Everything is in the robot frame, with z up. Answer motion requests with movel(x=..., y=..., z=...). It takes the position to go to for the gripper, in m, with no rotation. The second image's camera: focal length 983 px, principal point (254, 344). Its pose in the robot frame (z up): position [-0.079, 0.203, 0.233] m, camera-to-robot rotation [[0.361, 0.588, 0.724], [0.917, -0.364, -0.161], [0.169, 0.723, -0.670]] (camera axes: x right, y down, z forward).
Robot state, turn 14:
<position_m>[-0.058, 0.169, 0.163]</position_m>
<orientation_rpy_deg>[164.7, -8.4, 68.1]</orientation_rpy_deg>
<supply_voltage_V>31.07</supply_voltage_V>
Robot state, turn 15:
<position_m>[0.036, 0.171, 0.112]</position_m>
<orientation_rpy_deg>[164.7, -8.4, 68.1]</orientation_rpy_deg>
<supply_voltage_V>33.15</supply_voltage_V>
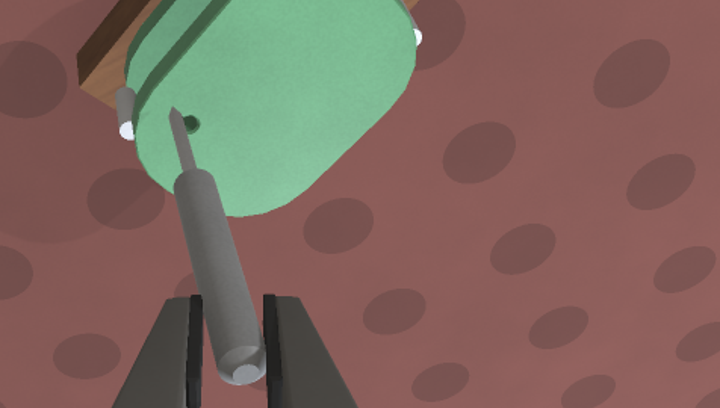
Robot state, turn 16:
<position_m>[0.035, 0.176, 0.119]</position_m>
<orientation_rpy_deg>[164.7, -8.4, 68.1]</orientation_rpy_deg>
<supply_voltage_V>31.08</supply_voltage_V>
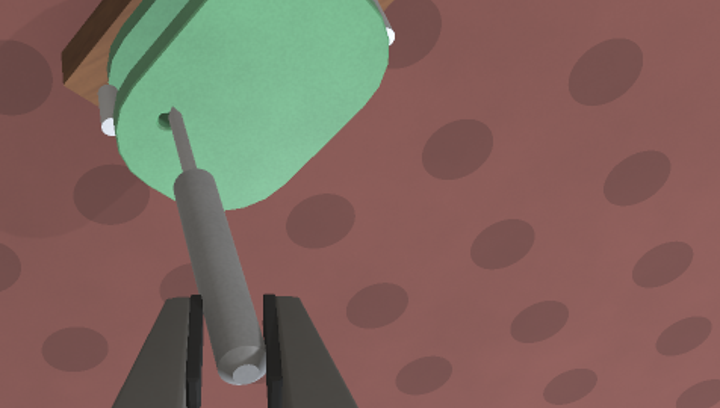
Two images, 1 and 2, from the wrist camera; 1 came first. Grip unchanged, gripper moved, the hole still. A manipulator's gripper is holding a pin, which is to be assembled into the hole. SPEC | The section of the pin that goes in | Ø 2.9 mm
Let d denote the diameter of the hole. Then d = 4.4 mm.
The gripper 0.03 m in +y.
movel(x=0.035, y=0.206, z=0.119)
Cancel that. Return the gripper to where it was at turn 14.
movel(x=-0.058, y=0.169, z=0.163)
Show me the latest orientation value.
[164.7, -8.4, 68.1]
